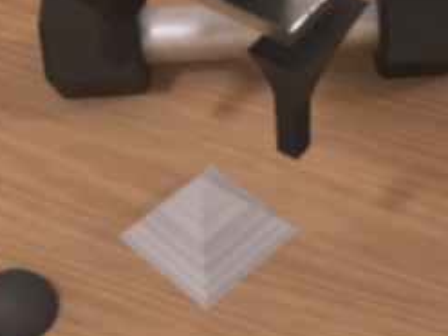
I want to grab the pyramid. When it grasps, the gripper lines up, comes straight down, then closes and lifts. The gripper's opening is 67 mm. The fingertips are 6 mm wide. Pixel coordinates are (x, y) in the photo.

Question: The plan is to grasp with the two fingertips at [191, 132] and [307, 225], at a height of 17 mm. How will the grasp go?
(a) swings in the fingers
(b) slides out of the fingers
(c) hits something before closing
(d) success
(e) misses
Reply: e
